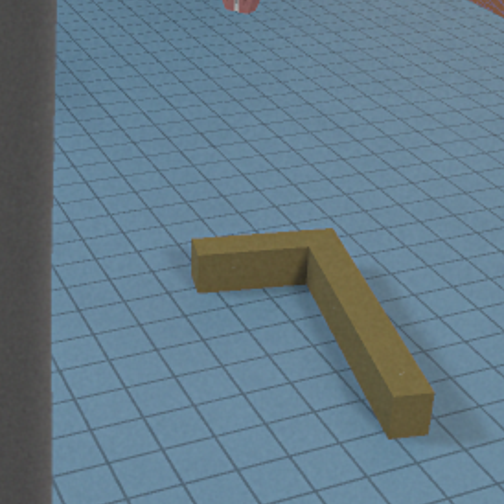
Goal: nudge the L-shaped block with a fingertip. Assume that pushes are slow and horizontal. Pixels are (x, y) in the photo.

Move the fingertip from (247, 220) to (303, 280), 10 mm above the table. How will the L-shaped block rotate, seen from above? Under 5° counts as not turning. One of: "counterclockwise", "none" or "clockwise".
none
